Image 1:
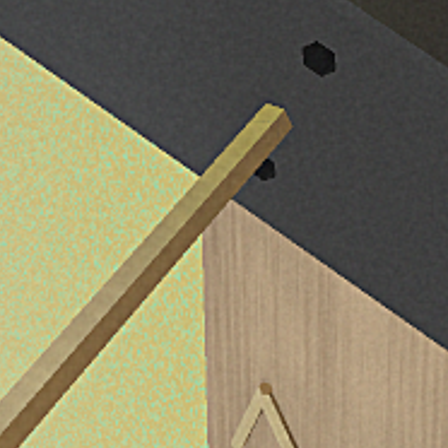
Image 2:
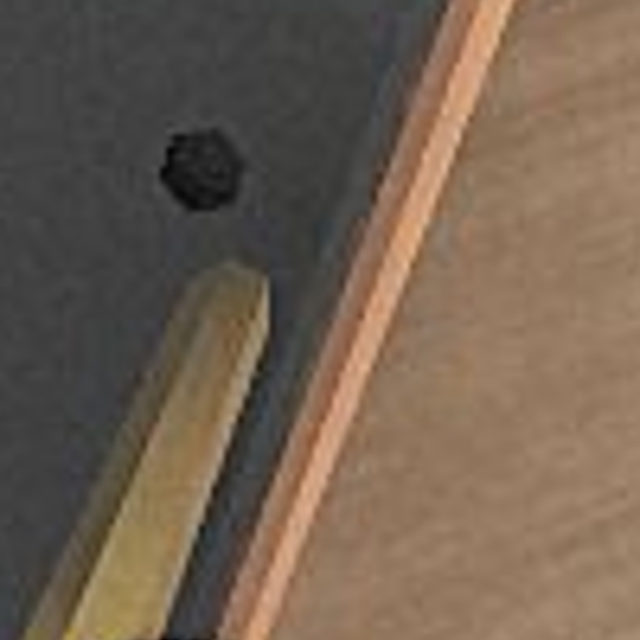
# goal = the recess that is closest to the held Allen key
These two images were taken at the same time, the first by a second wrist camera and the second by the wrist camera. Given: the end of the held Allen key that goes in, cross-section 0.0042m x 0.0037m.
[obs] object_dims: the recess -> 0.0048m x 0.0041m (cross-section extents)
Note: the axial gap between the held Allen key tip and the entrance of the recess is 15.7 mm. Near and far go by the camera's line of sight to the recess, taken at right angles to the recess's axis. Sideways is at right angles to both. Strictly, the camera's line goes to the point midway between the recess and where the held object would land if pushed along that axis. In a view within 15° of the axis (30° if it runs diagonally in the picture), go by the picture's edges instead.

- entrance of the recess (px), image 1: (319, 59)
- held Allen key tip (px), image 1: (275, 119)
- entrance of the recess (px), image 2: (202, 171)
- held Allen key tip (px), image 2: (231, 299)
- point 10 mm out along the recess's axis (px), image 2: (168, 210)
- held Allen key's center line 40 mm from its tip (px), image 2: (113, 588)
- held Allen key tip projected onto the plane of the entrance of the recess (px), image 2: (279, 229)
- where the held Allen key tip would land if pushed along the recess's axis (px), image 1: (345, 38)

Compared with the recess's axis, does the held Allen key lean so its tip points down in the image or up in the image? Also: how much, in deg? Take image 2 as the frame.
up, 1°

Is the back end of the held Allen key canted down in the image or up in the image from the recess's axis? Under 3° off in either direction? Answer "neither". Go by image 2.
neither

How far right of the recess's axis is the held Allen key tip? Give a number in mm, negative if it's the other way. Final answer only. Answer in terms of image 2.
4

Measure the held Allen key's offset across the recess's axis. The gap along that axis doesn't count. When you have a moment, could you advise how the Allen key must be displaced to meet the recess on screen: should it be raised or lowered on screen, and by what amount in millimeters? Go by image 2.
Raised, 3 mm

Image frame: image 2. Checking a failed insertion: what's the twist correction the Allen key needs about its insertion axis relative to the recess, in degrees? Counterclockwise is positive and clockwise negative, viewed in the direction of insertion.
-21°

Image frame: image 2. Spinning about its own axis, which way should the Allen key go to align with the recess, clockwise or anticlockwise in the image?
It should go clockwise.

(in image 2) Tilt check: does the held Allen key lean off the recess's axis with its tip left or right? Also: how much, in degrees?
left, 3°
